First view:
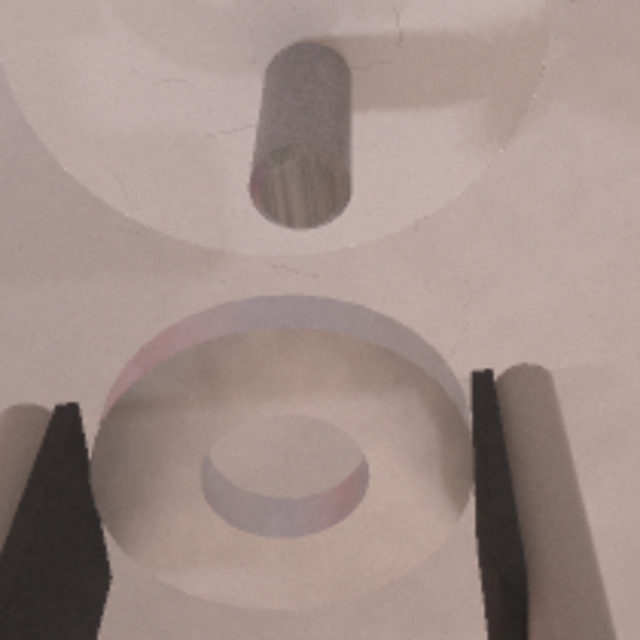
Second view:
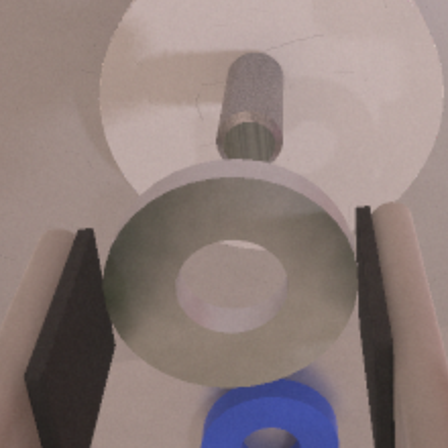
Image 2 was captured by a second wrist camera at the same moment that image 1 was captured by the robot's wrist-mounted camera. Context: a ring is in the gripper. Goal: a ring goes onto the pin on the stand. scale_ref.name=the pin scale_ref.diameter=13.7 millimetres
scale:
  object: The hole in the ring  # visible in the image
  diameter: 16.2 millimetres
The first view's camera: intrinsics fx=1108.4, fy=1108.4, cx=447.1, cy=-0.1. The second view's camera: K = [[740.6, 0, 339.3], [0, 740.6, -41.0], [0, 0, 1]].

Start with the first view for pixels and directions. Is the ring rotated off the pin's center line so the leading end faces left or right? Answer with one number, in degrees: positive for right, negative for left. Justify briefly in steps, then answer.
Leading end at (288, 439)
10 mm back along its center line: (282, 523)
If it were straight, that would be at (282, 523)
The difference has a component of 0.1 px left
At about 10.94 px/mm, that's 0.1 / 10.94 = 0.0 mm
Its rear end leans asin(0.0 / 10) = 0° that way
Answer: 0
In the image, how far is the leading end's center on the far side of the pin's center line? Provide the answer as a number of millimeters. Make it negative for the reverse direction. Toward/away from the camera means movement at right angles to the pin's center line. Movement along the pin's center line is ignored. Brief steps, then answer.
The first view: leading end at (288, 439), pin at (300, 194)
The second view: leading end at (234, 264), pin at (249, 145)
Let g be the gap along the axis, d the offset away from the first view's camera, and s the offset to the right in the first view
s ≈ 0.5 mm
In the first view it looks 24.3 mm out along the axis: 0.56 g + 0.83 d = 24.3
In the second view it looks 17.6 mm out along the axis: 0.51 g - 0.86 d + 0.01 s = 17.6
Solving: g = 39.2 mm, d = 2.8 mm
Answer: 2.8
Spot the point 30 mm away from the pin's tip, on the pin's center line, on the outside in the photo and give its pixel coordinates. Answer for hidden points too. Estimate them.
(289, 355)
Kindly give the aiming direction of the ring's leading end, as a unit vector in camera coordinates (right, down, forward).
[-0.08, -0.41, 0.91]
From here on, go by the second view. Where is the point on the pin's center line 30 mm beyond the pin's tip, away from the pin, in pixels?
(240, 240)
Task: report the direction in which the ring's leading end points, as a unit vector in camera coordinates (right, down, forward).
[-0.07, -0.29, 0.96]
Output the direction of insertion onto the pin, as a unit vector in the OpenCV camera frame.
[-0.07, -0.28, 0.96]
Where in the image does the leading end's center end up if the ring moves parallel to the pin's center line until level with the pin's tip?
(247, 133)
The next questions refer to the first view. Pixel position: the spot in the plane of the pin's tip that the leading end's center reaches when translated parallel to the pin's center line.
(302, 211)
